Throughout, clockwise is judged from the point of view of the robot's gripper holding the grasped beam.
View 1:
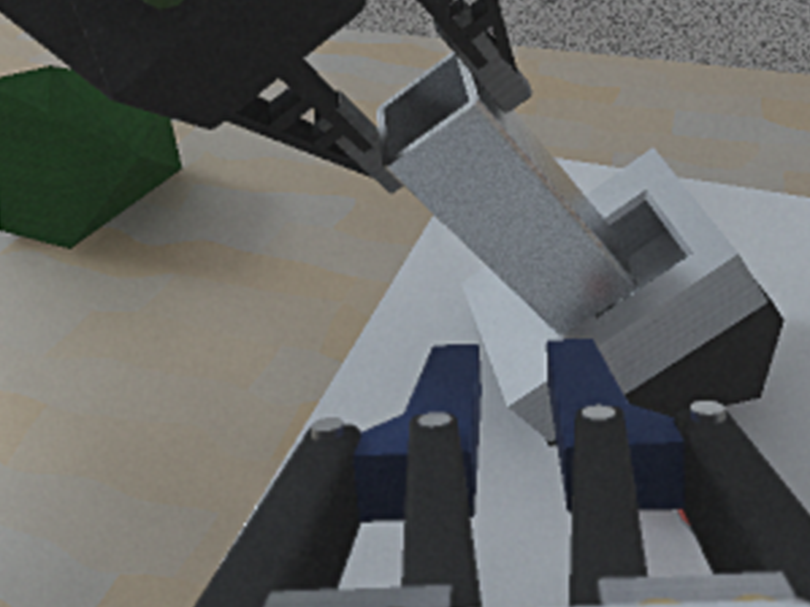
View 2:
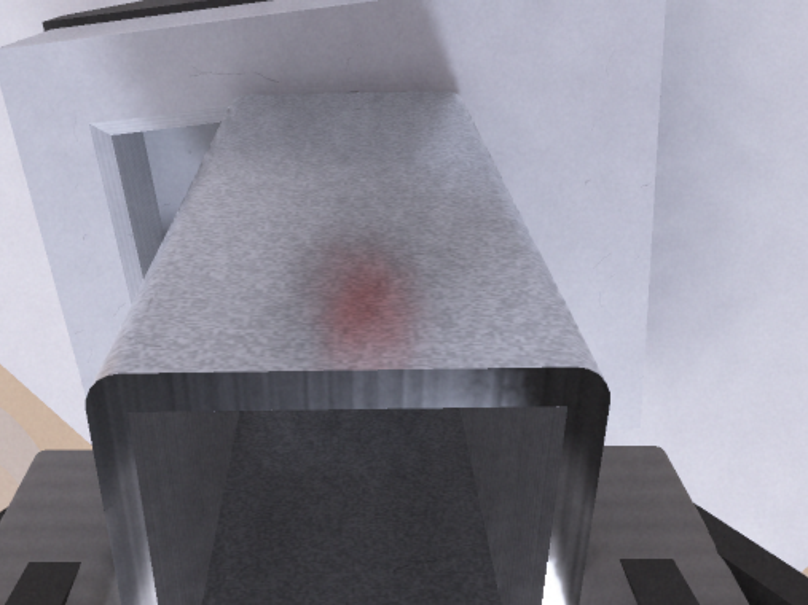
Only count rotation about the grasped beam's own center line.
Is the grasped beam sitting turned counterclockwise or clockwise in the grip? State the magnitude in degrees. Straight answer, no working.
0°
